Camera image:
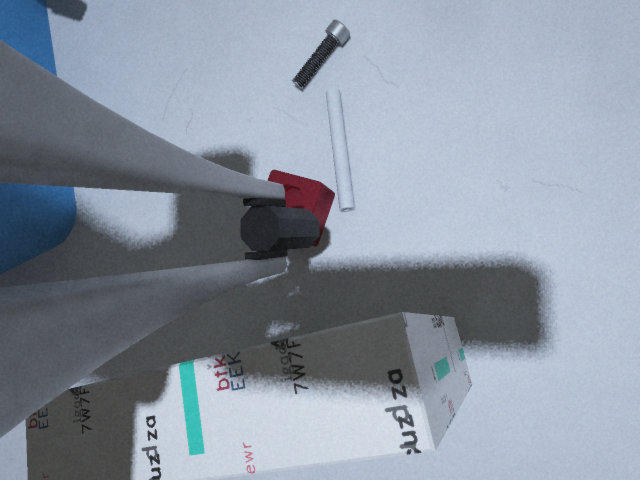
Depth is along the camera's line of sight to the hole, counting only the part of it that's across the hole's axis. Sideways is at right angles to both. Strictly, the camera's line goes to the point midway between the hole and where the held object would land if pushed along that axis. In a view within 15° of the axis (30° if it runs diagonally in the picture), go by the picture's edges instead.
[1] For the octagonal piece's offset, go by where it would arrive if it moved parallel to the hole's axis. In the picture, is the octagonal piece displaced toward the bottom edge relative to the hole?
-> Yes

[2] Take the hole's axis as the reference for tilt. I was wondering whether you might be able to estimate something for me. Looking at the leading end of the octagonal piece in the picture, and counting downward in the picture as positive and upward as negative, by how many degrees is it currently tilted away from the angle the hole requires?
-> -11°

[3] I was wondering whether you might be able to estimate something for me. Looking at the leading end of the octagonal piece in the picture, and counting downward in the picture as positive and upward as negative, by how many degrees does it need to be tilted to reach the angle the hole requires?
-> +11°

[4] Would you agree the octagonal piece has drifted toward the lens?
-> Yes
